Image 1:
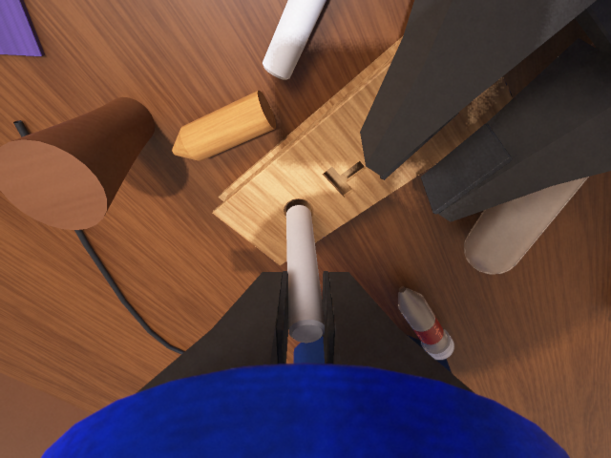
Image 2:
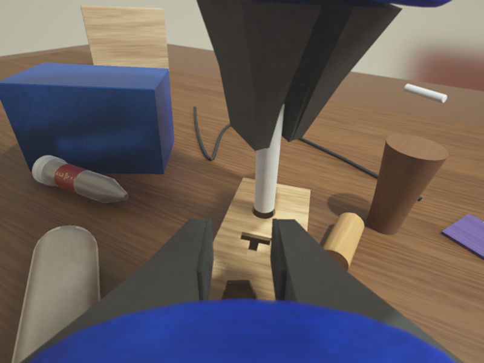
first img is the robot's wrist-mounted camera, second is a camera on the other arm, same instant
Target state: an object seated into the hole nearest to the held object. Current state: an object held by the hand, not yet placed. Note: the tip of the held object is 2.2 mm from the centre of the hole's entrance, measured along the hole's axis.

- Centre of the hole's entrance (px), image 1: (298, 211)
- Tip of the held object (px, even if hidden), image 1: (298, 214)
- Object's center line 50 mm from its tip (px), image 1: (306, 316)
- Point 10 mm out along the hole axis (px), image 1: (298, 226)
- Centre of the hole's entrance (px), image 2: (263, 210)
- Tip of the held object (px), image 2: (263, 207)
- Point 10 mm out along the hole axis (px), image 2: (265, 195)
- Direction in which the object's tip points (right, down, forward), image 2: [-0.01, 0.81, 0.59]
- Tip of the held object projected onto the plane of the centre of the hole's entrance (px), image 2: (263, 210)
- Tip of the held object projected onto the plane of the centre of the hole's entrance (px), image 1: (298, 211)

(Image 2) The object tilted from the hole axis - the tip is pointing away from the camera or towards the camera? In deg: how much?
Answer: Away, 3 deg

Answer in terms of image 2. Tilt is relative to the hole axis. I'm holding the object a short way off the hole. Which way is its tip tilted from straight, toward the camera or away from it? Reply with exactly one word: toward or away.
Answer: away

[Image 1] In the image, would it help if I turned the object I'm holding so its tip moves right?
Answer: Yes

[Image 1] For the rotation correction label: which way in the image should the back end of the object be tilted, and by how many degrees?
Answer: Left, 3°
